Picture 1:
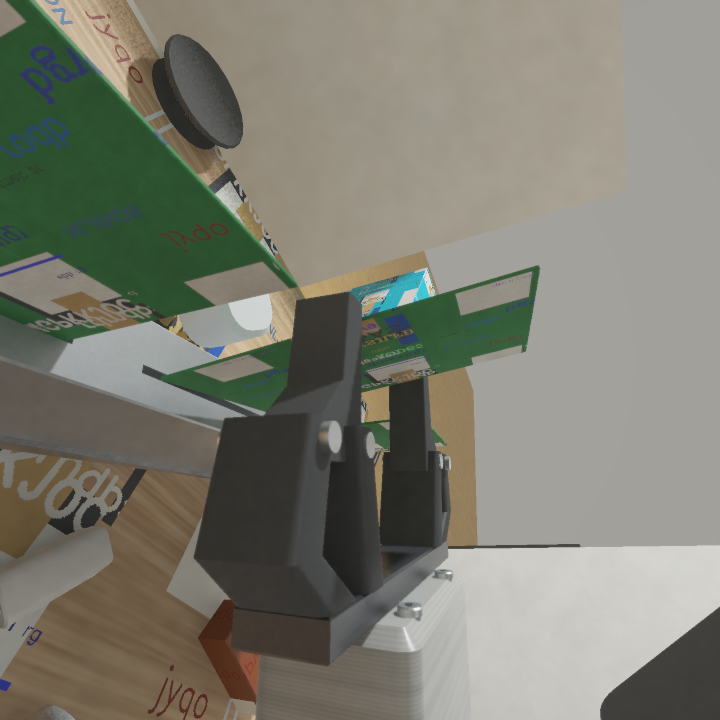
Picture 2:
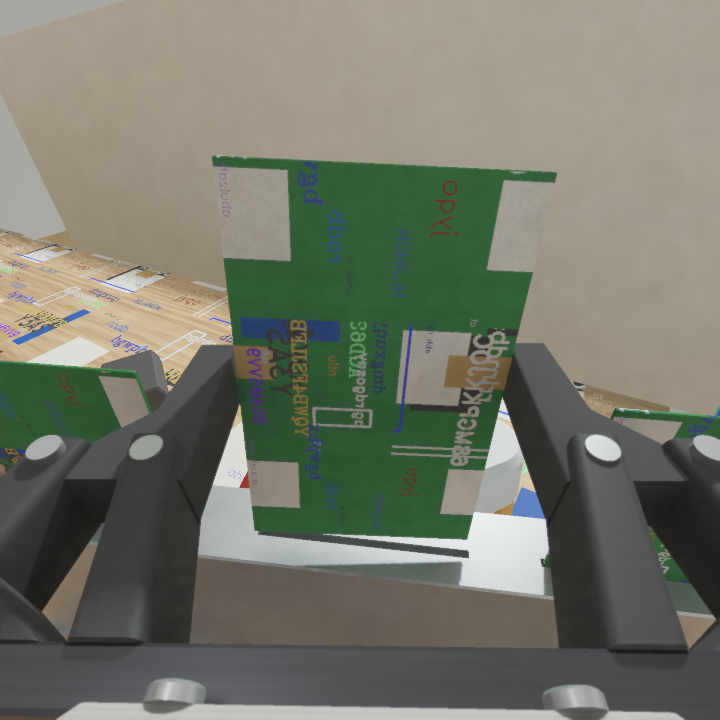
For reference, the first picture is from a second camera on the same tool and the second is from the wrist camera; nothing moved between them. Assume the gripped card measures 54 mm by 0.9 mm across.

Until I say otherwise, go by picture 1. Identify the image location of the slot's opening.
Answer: (216,399)
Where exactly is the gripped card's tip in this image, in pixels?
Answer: (228,399)
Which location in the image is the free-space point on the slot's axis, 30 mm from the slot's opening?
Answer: (307,386)
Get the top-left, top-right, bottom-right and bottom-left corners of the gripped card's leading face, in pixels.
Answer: (164,378), (271,411), (271,414), (164,381)
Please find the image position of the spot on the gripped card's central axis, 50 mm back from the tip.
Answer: (390,356)
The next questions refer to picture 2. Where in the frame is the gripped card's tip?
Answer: (361,534)
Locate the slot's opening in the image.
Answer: (361,542)
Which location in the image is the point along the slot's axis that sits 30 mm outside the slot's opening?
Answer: (362,465)
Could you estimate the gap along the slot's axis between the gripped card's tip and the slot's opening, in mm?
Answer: 4 mm
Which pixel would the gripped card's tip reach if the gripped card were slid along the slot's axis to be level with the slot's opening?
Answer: (361,543)
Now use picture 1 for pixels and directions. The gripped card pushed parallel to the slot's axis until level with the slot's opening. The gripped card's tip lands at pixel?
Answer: (216,401)
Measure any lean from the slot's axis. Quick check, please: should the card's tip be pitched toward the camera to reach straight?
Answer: No
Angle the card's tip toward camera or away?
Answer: away
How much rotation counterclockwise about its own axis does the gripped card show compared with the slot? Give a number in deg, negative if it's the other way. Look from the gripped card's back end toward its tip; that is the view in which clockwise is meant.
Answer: 6
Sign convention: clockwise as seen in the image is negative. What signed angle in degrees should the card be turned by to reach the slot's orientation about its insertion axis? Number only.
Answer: -6
